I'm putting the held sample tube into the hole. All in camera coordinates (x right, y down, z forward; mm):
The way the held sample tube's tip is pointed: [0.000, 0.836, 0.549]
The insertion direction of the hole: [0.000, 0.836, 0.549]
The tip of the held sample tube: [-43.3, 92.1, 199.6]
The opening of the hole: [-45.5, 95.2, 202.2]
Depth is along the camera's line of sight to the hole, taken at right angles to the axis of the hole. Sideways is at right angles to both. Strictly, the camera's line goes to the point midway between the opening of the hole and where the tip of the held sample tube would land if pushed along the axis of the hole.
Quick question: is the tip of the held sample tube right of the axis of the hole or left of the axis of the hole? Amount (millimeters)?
1.8 mm right
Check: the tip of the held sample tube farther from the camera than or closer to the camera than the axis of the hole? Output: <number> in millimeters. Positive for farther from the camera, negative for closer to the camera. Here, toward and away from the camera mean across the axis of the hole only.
-1.2
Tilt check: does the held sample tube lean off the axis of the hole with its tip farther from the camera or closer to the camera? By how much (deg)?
0 deg
